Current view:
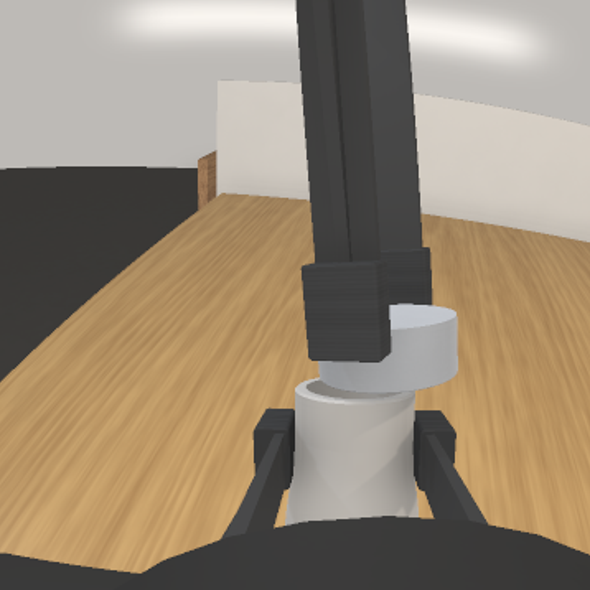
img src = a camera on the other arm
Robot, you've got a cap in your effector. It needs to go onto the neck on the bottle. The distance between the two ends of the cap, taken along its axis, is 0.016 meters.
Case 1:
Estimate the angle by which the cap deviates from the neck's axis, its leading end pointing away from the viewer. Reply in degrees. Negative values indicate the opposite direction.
5.1
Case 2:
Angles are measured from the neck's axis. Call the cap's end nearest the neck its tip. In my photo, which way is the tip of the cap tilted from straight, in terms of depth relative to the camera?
Away from the camera
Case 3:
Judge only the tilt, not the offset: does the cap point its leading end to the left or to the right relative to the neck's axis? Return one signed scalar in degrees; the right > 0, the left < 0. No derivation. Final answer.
4.6
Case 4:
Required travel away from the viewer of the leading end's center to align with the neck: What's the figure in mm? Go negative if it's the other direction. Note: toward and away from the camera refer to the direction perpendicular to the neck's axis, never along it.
3
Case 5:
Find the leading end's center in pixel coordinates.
(388, 371)
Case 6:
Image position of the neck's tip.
(355, 387)
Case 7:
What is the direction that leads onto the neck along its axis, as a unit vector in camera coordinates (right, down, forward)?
[-0.02, 0.99, 0.17]
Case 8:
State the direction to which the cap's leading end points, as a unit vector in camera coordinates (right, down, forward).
[0.07, 0.97, 0.25]
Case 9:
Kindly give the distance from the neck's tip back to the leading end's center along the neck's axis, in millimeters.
5 mm
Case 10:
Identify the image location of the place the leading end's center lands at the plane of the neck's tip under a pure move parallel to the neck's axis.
(388, 390)
